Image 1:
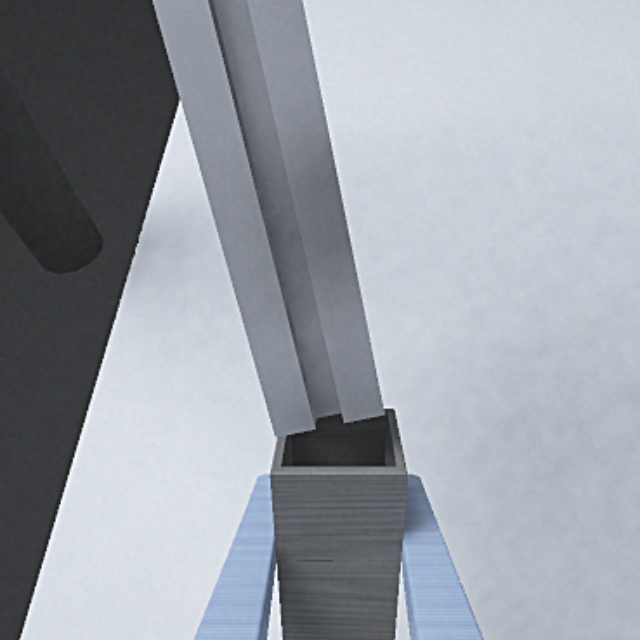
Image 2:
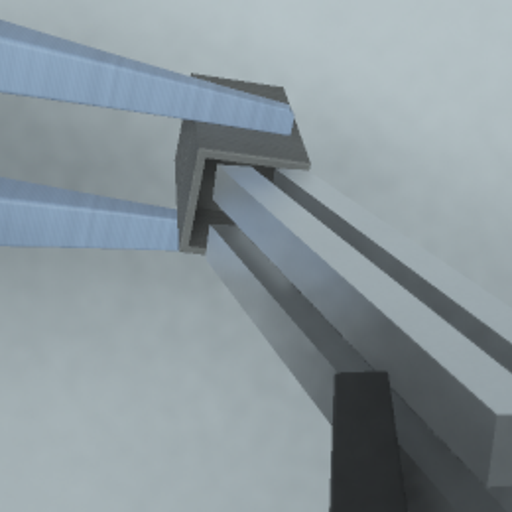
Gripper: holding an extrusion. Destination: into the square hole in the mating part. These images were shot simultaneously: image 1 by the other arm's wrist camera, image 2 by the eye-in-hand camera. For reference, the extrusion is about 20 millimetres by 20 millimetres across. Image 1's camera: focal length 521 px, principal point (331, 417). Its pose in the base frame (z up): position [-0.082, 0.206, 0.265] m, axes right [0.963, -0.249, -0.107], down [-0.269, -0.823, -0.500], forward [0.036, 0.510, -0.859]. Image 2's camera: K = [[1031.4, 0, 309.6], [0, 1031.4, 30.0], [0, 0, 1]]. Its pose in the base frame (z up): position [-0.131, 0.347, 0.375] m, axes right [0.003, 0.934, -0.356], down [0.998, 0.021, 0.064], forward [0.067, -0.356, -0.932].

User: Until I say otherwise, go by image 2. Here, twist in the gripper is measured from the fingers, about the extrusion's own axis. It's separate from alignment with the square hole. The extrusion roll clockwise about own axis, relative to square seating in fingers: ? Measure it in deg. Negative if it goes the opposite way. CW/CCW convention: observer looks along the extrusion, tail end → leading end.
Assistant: 10
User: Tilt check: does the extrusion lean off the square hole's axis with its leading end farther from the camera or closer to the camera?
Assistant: farther
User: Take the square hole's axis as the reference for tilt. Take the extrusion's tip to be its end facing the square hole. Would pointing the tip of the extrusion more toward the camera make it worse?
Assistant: No
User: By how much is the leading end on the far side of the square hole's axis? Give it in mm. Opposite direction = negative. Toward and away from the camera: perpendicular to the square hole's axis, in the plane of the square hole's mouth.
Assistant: -0.9
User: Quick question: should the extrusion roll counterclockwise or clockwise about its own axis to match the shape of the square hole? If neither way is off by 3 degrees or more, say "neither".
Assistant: neither
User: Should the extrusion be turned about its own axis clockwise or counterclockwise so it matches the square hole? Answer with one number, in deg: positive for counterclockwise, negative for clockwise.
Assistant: -2
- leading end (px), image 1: (329, 407)
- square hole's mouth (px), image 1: (338, 437)
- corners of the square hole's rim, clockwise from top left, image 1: (290, 412), (387, 412), (396, 467), (280, 467)
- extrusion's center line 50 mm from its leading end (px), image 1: (262, 124)
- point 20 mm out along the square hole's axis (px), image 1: (338, 341)
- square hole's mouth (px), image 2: (244, 208)
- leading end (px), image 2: (257, 214)
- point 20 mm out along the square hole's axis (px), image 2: (253, 253)
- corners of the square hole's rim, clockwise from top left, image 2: (205, 157), (301, 170), (282, 257), (188, 246)
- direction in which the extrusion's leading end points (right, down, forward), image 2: [-0.32, -0.09, 0.94]
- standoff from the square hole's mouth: 5.6 mm
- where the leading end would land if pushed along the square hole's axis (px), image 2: (254, 202)
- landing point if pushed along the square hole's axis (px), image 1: (330, 432)
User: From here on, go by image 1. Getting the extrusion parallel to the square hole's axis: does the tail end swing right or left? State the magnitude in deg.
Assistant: right, 12 degrees
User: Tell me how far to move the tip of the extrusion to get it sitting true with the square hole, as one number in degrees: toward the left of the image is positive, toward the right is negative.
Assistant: 12°
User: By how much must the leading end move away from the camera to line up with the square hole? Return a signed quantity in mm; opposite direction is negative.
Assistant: -1.9
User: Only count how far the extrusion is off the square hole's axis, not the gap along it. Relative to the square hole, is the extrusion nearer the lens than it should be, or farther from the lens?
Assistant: Farther
